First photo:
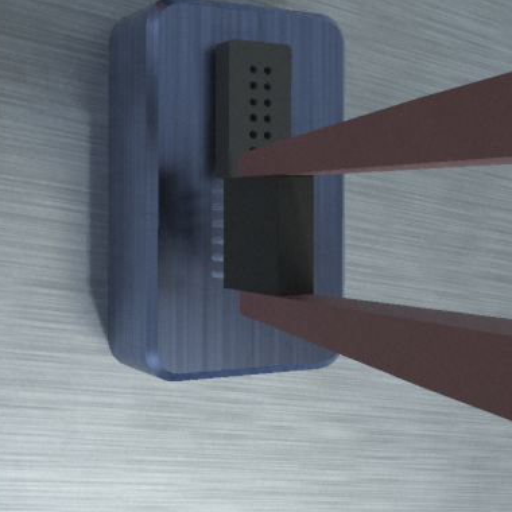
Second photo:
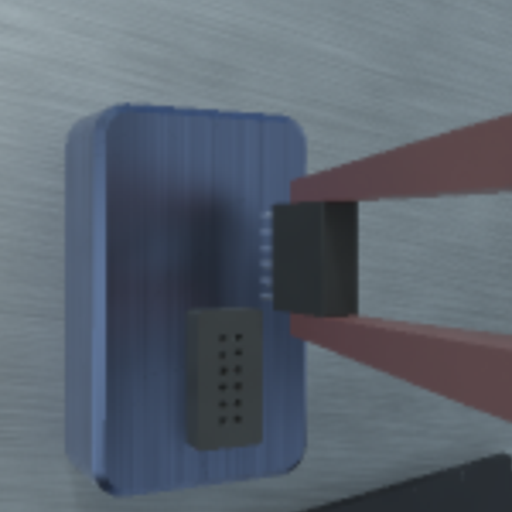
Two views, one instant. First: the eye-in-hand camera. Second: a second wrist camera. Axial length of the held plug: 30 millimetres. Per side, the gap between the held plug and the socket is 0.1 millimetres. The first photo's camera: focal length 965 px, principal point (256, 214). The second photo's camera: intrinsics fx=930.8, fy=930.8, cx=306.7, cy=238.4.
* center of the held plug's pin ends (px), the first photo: (221, 232)
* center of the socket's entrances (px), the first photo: (260, 110)
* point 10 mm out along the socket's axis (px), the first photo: (284, 105)
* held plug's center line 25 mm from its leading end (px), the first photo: (282, 234)
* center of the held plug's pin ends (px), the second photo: (270, 256)
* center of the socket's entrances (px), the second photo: (230, 379)
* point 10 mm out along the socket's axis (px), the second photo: (251, 385)
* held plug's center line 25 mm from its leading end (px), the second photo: (328, 258)
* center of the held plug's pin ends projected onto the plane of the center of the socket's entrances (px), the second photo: (270, 256)
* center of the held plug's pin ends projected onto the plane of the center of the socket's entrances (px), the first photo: (221, 232)

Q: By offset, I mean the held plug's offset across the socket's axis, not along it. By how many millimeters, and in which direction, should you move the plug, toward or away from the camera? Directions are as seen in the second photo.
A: 4.1 mm toward the camera

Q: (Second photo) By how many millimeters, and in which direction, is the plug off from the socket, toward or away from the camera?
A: 4.1 mm away from the camera

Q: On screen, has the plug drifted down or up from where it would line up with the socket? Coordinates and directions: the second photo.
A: Up

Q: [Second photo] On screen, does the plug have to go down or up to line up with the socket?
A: Down

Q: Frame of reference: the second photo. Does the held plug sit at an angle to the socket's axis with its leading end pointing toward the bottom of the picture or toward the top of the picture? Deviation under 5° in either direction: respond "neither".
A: neither
